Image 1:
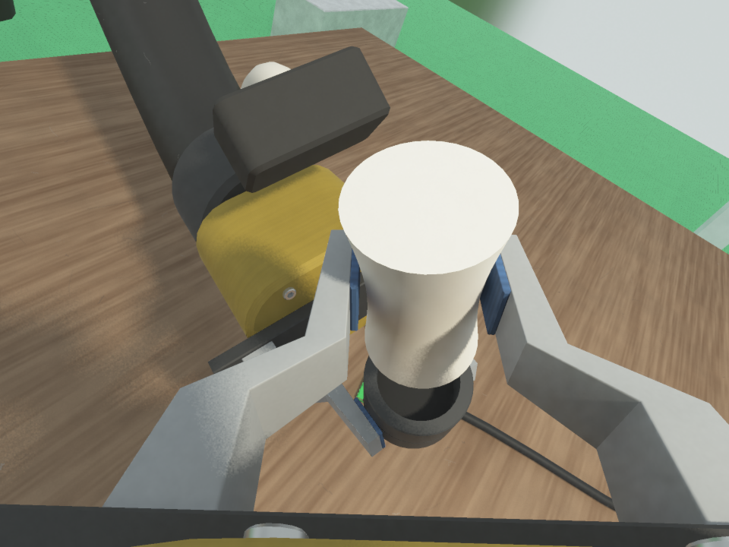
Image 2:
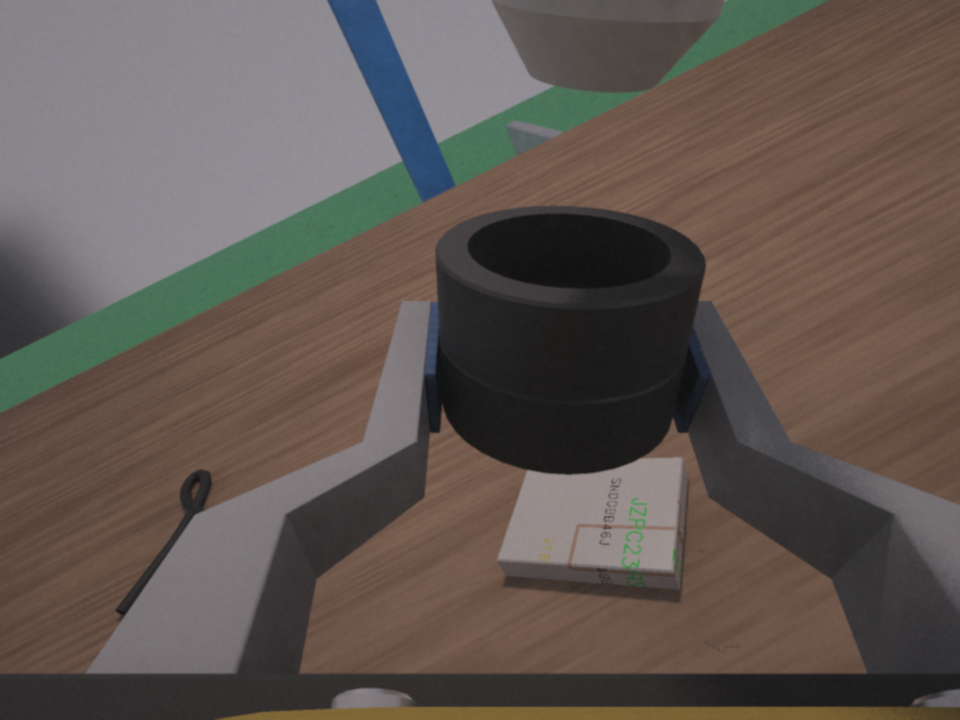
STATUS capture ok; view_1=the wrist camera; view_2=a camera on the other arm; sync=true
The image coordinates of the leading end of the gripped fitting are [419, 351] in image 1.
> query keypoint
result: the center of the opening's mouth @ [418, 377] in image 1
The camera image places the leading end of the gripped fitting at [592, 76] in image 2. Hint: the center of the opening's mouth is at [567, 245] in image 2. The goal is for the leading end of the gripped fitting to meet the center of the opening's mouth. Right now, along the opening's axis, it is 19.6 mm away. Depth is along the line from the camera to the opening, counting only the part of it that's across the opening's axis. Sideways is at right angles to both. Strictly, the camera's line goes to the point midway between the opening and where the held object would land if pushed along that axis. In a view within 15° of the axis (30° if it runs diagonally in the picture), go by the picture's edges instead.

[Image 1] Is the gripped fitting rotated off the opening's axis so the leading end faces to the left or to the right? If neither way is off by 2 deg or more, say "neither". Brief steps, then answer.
Leading end at [419, 351]
50 mm back along its center line: [425, 234]
If it were straight, that would be at [454, 247]
The difference has a component of 32.3 px to the left
At about 5.91 px/mm, that's 32.3 / 5.91 = 5.5 mm
Its back end leans asin(5.5 / 50) = 6° that way, so its leading end points to the right
=> Right
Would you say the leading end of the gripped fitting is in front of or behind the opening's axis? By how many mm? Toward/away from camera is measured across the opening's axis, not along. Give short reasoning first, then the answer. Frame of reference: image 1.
Image 1: leading end at [419, 351], opening at [418, 377]
Image 2: leading end at [592, 76], opening at [567, 245]
Let g be the gap along the axis, d the offset away from image 1's camera, and s the offset to the right in image 1
s ≈ -2.2 mm
In image 1 it looks 6.6 mm out along the axis: 0.31 g + 0.95 d + 0.02 s = 6.6
In image 2 it looks 17.6 mm out along the axis: 0.93 g - 0.24 d + 0.27 s = 17.6
Solving: g = 19.7 mm, d = 0.6 mm
=> Behind, 0.6 mm
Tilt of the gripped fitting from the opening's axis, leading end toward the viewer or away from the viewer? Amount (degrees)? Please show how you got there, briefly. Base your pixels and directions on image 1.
Leading end at [419, 351]
50 mm back along its center line: [425, 234]
If it were straight, that would be at [454, 247]
The difference has a component of 3.5 px away from the viewer
At about 4.79 px/mm, that's 3.5 / 4.79 = 0.7 mm
Its back end leans asin(0.7 / 50) = 1° that way, so its leading end points toward the viewer
=> Toward, 1 deg
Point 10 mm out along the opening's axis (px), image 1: [422, 367]
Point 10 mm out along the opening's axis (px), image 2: [574, 164]
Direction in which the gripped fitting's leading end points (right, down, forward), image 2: [-0.05, 0.79, 0.61]
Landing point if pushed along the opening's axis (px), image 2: [576, 251]
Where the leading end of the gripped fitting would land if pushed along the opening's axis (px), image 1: [412, 373]
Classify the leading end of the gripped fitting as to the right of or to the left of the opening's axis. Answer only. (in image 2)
Right
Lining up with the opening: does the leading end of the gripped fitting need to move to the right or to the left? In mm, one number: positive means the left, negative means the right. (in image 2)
1.2
